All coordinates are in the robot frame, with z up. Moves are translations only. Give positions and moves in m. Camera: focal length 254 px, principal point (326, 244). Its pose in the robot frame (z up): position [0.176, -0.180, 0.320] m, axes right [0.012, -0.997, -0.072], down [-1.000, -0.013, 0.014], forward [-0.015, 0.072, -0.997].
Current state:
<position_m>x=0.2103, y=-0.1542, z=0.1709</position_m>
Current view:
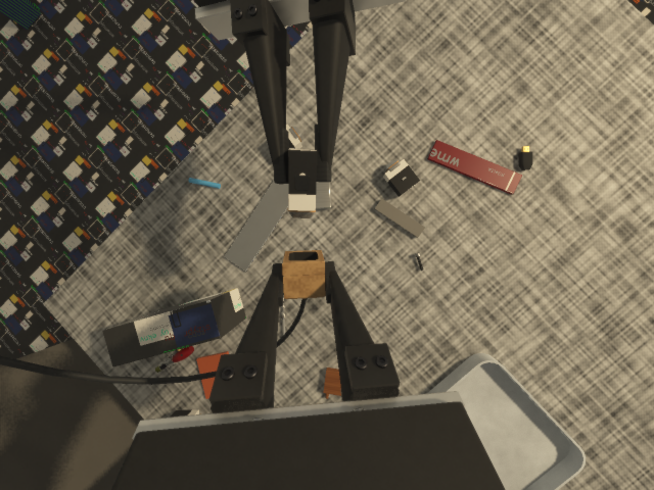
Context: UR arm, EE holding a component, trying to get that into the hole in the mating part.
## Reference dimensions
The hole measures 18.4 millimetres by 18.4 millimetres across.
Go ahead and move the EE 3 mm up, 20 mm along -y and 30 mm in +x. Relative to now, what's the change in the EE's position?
x=0.0300, y=-0.0200, z=0.0030
